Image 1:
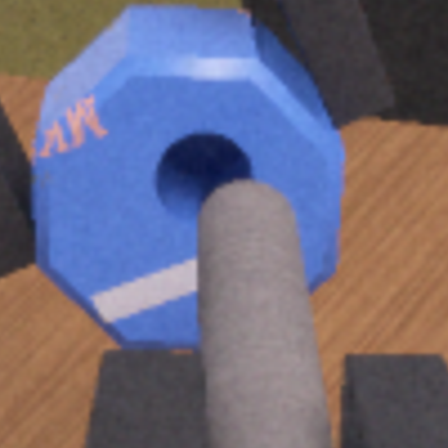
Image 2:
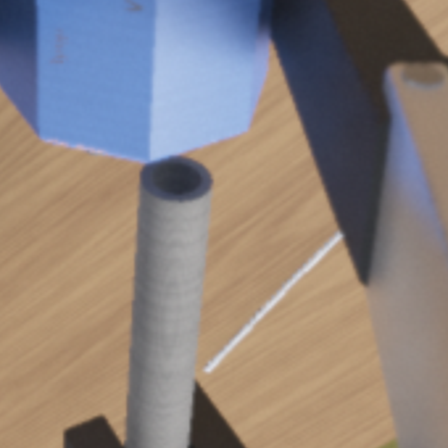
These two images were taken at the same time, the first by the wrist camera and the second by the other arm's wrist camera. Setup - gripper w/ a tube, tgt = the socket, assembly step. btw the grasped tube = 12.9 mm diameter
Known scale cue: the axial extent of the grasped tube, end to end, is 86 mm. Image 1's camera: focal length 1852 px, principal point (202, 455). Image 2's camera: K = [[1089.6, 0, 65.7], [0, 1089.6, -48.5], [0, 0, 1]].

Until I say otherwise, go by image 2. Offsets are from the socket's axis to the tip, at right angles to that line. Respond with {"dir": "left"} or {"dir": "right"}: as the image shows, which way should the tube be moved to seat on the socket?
{"dir": "left"}

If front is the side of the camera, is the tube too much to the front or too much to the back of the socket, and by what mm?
Too much to the back, 3.1 mm.
